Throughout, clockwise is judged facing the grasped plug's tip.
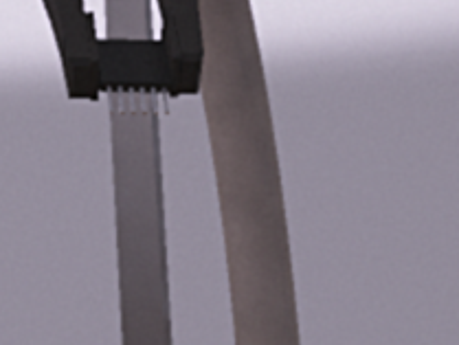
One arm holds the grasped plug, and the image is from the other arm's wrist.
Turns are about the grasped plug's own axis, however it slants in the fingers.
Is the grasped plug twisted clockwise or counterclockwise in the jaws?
Clockwise
